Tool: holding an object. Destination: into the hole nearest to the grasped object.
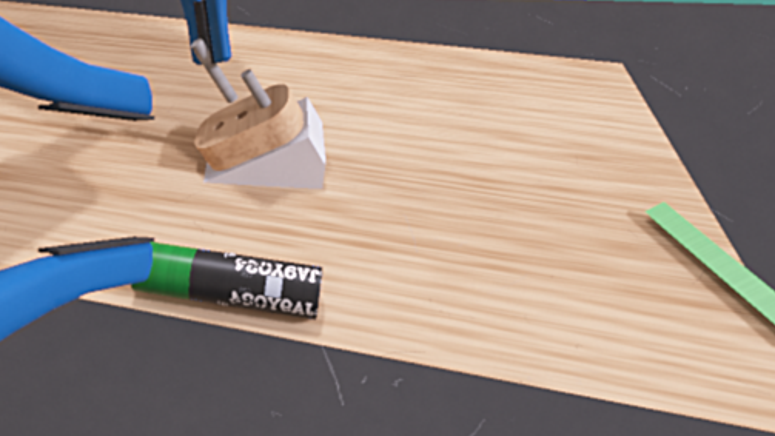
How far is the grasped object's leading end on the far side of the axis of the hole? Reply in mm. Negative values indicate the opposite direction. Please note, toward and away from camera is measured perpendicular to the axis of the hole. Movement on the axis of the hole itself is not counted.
-2
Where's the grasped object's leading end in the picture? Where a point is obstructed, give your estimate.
(232, 99)
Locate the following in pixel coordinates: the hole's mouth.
(241, 115)
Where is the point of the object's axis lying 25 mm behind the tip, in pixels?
(202, 52)
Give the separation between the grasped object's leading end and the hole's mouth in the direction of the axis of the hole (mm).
9 mm
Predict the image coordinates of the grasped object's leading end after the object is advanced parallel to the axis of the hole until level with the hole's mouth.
(243, 116)
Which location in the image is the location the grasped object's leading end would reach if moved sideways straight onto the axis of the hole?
(230, 98)
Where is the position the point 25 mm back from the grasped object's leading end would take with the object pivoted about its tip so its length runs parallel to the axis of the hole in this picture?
(202, 52)
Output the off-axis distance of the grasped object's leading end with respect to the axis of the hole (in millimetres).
2 mm
